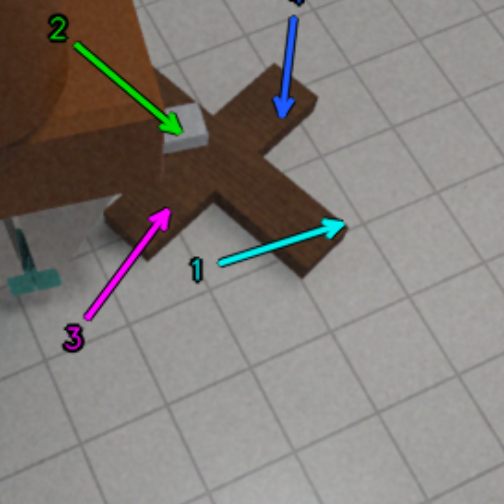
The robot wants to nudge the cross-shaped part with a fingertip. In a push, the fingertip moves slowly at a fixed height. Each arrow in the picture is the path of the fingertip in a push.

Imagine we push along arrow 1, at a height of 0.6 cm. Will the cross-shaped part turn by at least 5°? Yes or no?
Yes
